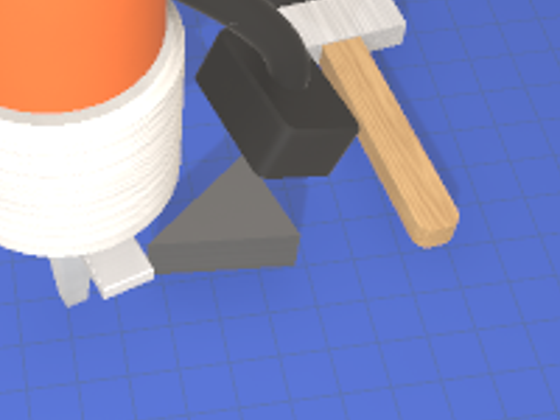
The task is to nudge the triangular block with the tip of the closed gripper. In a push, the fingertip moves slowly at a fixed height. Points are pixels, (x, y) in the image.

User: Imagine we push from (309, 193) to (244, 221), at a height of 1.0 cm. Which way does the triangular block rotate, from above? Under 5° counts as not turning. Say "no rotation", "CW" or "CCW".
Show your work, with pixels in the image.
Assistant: In the image, it goes mostly left.
The center of mass is at (229, 225).
The push's line passes through the center of mass.
Pushing left, through the center of mass, slides it with almost no turn.
Answer: no rotation
